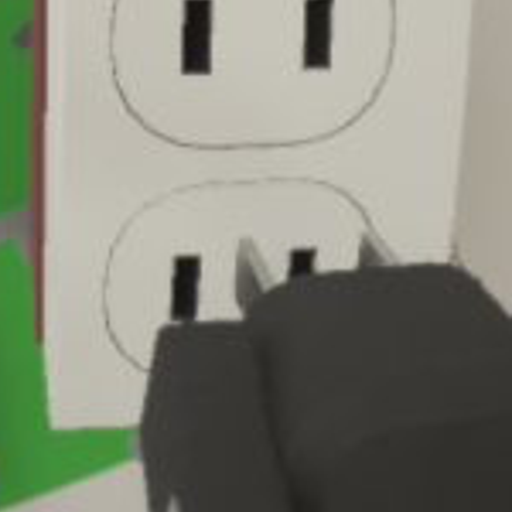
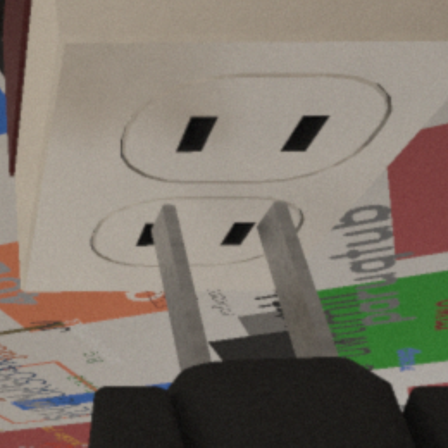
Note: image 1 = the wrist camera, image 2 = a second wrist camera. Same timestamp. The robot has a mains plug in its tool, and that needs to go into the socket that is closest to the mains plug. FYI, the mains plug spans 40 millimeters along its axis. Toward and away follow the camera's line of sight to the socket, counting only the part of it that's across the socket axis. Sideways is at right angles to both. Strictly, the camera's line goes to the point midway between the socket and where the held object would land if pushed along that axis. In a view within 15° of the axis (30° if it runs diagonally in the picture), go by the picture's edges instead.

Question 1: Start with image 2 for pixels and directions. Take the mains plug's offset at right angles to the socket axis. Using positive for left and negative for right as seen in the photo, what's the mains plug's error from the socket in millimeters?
+6.0 mm

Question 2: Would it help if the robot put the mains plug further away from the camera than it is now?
No

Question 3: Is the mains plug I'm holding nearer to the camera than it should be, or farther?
It's farther than it should be.

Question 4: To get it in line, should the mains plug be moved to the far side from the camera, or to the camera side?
To the camera side, 3.7 mm.
